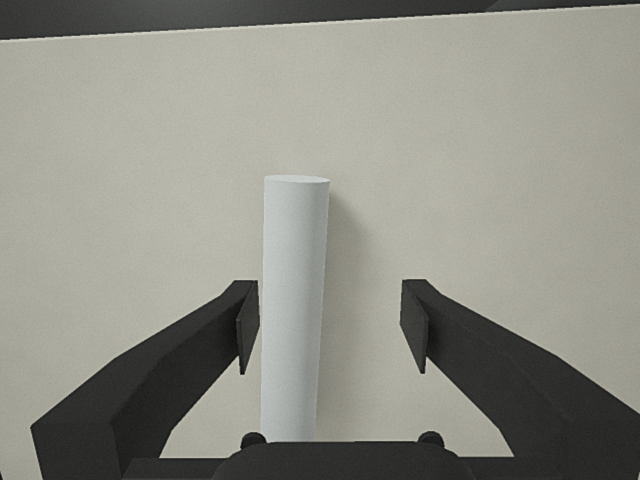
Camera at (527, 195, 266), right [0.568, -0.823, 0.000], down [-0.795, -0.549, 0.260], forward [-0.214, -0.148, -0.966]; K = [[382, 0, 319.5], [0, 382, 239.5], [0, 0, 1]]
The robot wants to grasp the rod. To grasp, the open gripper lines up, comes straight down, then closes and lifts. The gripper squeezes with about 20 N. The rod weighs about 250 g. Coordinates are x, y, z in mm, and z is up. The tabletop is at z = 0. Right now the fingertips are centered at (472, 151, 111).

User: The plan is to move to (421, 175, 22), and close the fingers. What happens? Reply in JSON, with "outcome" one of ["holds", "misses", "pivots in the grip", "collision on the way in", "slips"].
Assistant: {"outcome": "collision on the way in"}
